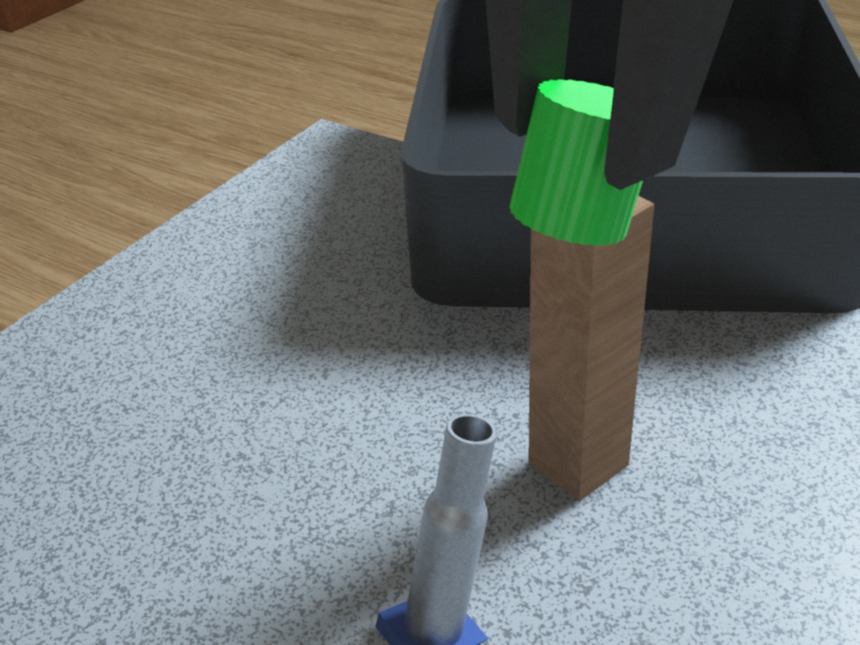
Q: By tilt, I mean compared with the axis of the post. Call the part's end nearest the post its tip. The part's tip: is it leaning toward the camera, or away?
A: toward
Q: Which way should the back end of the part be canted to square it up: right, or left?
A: It should be canted left.
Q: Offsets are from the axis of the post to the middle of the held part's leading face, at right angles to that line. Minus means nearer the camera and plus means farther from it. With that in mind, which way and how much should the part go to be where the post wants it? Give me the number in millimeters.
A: +33.5 mm
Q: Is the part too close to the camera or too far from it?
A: Too close
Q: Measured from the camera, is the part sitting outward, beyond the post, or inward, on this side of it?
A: Inward
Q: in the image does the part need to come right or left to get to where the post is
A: left
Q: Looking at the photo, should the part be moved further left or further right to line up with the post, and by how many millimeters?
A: Further left, 8.4 mm
